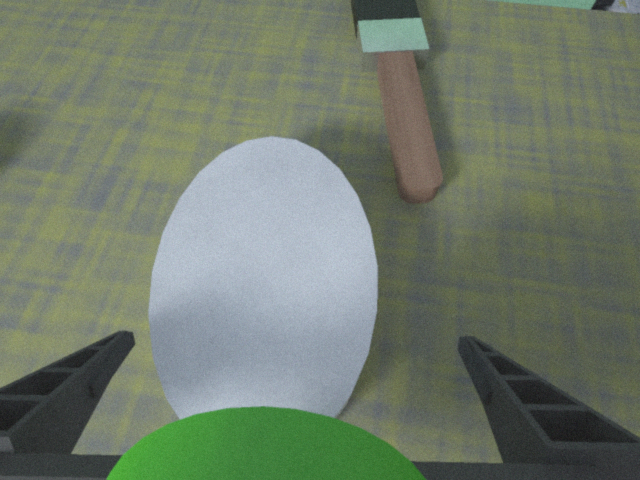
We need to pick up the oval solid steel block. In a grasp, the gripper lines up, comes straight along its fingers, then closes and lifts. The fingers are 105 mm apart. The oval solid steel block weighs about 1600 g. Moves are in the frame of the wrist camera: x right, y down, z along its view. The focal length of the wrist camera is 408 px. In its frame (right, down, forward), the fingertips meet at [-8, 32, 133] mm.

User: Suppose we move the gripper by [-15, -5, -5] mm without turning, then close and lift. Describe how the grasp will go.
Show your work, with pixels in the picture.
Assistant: Open fingertips: [79, 324] and [413, 329]
Their height above the table: 35 mm
Way in: clear.
Between the pads: nothing. They close 7 mm to the side of it.
Answer: The fingers miss it, and close on air.
